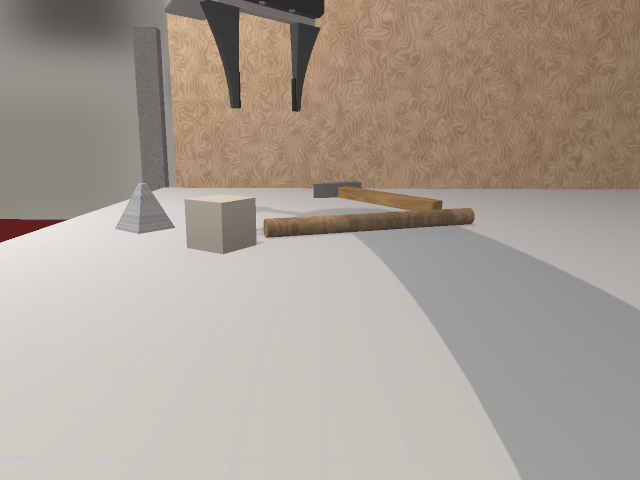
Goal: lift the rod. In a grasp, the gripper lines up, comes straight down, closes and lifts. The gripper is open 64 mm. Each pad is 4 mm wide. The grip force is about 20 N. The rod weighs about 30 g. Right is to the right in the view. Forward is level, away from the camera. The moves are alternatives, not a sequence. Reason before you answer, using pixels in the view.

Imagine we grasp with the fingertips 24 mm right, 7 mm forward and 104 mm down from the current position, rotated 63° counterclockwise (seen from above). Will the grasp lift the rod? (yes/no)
Open fingertips: (285, 222) and (309, 234)
Their height above the table: 7 mm
Way in: clear.
The fingers overlap it by 10 mm from their tips.
Width at the pads: 16 mm
Once gripped, the pads press on it head-on.
Weight: about 30 g
Center of mass: (375, 221), 80 mm horizontally from the middle of where it's gripped
The pads can hold that.
Answer: yes

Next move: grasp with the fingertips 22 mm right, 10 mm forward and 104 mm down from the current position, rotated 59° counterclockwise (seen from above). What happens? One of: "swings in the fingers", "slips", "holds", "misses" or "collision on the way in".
Open fingertips: (285, 221) and (305, 233)
Their height above the table: 8 mm
Way in: clear.
The fingers overlap it by 10 mm from their tips.
Width at the pads: 16 mm
Once gripped, the pads press on it head-on.
Weight: about 30 g
Center of mass: (375, 221), 81 mm horizontally from the middle of where it's gripped
The pads can hold that.
Answer: holds

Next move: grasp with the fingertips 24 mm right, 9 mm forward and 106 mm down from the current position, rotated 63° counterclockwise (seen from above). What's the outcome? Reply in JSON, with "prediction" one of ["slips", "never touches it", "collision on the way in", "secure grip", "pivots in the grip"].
Open fingertips: (285, 224) and (309, 236)
Their height above the table: 5 mm
Way in: clear.
The fingers overlap it by 12 mm from their tips.
Width at the pads: 16 mm
Once gripped, the pads press on it head-on.
Weight: about 30 g
Center of mass: (375, 221), 79 mm horizontally from the middle of where it's gripped
The pads can hold that.
Answer: {"prediction": "secure grip"}

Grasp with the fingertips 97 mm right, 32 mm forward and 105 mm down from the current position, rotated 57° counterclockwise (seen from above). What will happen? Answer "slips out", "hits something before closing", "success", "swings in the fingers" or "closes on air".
Open fingertips: (362, 219) and (388, 230)
Their height above the table: 6 mm
Way in: clear.
The fingers overlap it by 11 mm from their tips.
Width at the pads: 16 mm
Once gripped, the pads press on it head-on.
Weight: about 30 g
Center of mass: (375, 221), 2 mm horizontally from the middle of where it's gripped
The pads can hold that.
Answer: success

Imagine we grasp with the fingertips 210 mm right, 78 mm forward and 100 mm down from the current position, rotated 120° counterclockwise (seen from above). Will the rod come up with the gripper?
Open fingertips: (445, 212) and (508, 214)
Their height above the table: 11 mm
Way in: clear.
The fingers overlap it by 3 mm from their tips.
They only catch its edge, so the first finger pushes it aside.
Answer: No.

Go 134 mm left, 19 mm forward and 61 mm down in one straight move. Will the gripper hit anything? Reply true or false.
Path of the gripper's tip: (267, 110) to (124, 179)
Height above the table: 111 mm to 50 mm
Nothing is in the way.
Answer: false

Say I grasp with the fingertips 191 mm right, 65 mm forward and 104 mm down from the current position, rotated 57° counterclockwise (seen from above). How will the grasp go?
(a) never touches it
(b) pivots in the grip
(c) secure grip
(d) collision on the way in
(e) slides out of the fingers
Open fingertips: (445, 214) and (480, 224)
Their height above the table: 7 mm
Way in: clear.
The fingers overlap it by 10 mm from their tips.
Width at the pads: 16 mm
Once gripped, the pads press on it head-on.
Weight: about 30 g
Center of mass: (375, 221), 97 mm horizontally from the middle of where it's gripped
The pads can hold that.
Answer: c

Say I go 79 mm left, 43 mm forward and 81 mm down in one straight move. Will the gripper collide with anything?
Path of the gripper's tip: (267, 110) to (192, 197)
Height above the table: 111 mm to 30 mm
Nothing is in the way.
Answer: No
